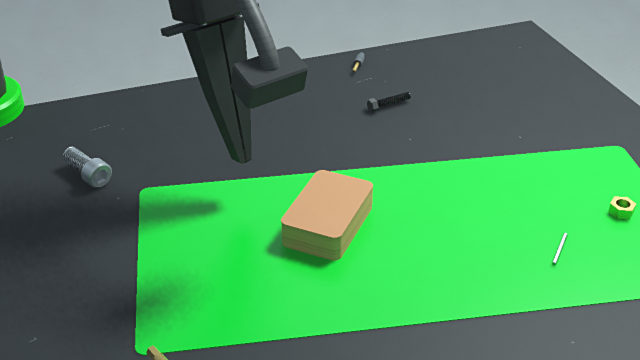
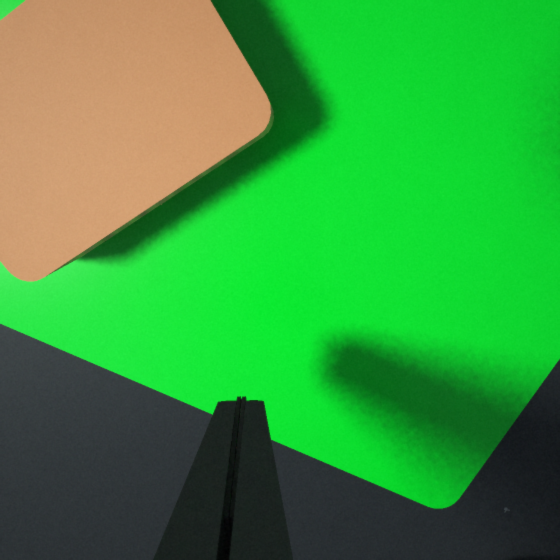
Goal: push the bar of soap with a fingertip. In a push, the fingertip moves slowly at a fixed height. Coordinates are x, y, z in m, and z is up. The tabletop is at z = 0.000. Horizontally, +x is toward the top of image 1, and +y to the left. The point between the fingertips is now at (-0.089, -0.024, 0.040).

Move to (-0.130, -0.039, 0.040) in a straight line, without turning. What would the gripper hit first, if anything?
Nothing
